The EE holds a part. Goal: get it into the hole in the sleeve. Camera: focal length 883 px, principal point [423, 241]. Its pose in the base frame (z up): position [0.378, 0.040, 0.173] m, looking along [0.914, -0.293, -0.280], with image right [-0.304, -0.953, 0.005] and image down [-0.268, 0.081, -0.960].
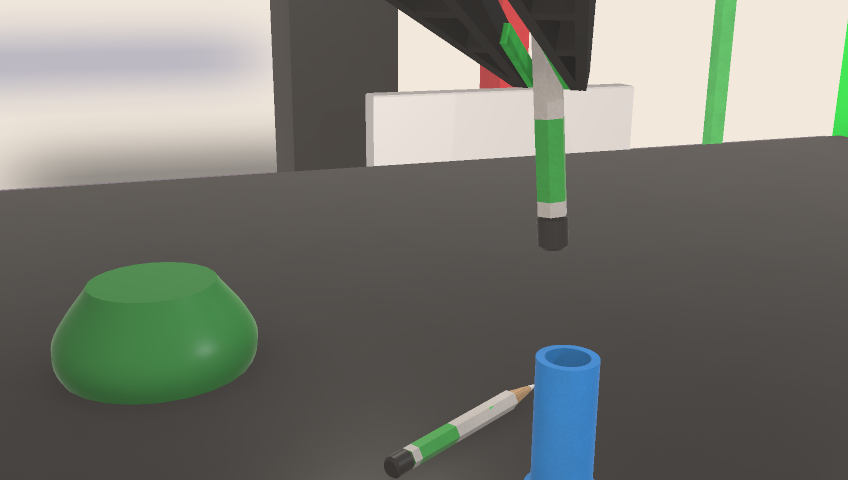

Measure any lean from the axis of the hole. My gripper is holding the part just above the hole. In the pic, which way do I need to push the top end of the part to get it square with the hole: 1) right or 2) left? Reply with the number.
1
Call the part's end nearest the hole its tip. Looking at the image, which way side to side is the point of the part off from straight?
Right
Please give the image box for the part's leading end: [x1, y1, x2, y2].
[541, 244, 565, 251]
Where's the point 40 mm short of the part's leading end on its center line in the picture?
[548, 99]
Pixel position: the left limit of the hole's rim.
[544, 355]
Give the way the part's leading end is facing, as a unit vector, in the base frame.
[-0.05, -0.06, -1.00]
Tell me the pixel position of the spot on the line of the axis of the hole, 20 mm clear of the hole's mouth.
[571, 288]
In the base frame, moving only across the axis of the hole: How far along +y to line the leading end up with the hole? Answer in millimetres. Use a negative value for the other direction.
-3.0
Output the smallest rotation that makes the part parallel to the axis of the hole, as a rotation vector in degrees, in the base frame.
[4, -3, 0]
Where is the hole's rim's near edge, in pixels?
[567, 366]
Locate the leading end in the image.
[553, 247]
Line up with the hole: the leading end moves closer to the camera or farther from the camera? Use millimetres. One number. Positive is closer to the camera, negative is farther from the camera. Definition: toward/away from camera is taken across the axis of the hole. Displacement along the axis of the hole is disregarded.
4.0
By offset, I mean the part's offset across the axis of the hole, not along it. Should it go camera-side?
Yes.
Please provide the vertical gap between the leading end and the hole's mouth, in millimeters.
30.0 mm
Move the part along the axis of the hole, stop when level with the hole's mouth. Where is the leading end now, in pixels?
[548, 350]
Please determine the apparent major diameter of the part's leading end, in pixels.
24 px
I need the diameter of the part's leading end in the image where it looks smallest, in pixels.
6 px
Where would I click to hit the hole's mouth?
[567, 357]
